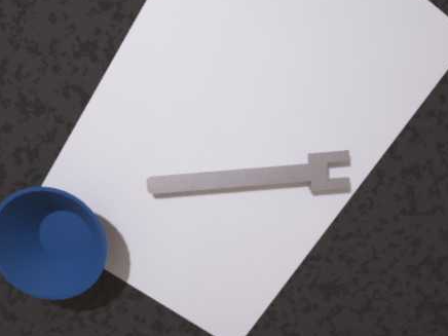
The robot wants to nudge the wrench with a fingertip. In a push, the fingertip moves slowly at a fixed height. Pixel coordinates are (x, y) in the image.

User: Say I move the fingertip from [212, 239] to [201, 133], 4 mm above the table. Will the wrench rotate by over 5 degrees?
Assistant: Yes
